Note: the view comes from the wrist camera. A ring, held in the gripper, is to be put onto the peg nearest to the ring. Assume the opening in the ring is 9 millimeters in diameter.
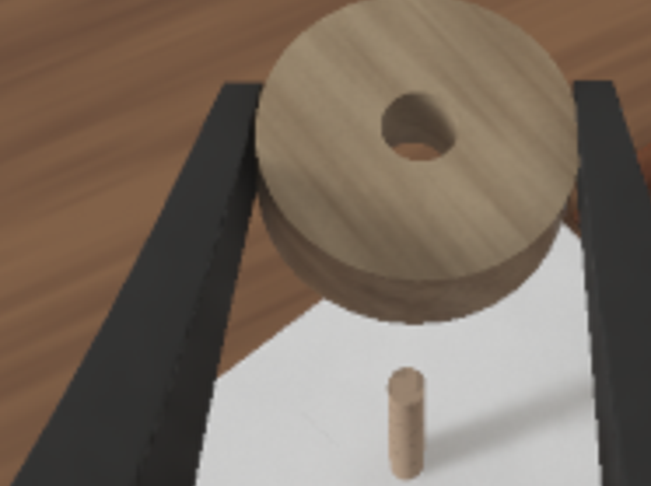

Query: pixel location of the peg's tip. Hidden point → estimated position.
[406, 385]
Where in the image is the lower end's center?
[413, 175]
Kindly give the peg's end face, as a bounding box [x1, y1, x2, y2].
[387, 366, 426, 405]
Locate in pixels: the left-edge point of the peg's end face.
[387, 386]
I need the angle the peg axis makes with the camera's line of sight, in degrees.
21 deg
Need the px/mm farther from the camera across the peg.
6.3
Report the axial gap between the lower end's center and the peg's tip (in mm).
73.2 mm
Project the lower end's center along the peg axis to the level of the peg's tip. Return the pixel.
[411, 403]
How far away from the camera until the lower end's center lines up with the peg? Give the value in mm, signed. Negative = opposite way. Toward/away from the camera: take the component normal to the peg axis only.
+2.8
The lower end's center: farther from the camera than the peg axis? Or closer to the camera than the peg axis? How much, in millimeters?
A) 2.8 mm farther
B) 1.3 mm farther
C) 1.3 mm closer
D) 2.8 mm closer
D
